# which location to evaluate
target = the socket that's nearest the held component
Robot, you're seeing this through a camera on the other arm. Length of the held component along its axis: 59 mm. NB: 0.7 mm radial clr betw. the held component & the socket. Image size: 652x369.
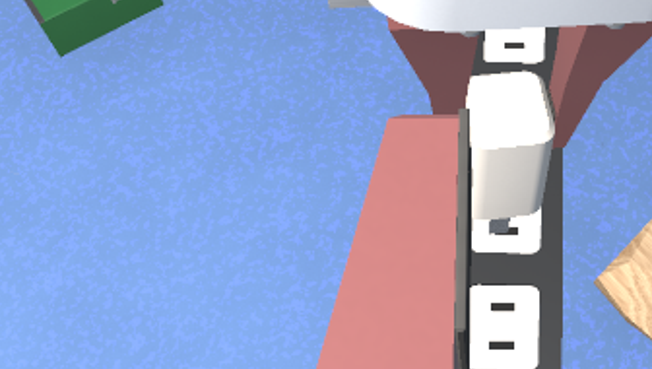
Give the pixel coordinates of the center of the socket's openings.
[507, 214]

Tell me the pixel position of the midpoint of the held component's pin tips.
[495, 215]

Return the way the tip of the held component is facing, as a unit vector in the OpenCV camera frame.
[-0.06, 0.56, 0.83]

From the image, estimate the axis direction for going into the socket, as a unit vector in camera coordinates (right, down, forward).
[0.05, 0.56, 0.83]

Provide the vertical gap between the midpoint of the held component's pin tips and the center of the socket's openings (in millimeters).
1 mm

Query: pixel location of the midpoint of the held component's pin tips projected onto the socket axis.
[506, 212]

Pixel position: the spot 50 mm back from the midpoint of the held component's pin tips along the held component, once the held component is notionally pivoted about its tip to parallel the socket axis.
[487, 124]

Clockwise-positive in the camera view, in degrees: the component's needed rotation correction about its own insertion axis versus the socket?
12°

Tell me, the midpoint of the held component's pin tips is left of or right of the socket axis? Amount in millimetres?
Left, 4 mm

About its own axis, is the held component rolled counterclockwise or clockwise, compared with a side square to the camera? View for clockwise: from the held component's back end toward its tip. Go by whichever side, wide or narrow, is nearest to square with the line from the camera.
Counterclockwise

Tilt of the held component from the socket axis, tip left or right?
Left

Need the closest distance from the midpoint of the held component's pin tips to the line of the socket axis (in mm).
4 mm
